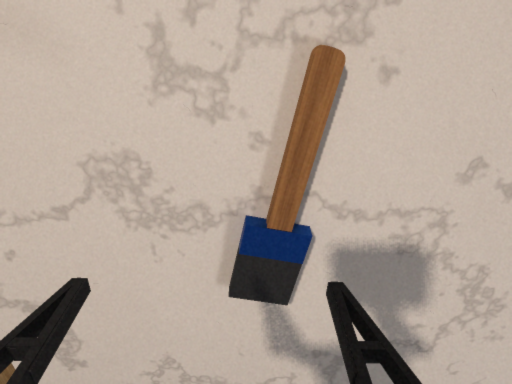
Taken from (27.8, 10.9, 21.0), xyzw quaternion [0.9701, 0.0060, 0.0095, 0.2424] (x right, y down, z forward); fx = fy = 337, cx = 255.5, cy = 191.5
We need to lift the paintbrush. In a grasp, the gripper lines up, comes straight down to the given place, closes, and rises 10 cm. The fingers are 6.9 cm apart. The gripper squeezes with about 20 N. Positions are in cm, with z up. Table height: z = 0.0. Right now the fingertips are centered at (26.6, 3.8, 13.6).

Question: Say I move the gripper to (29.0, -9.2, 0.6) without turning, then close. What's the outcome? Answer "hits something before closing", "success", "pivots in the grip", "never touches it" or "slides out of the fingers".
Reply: success
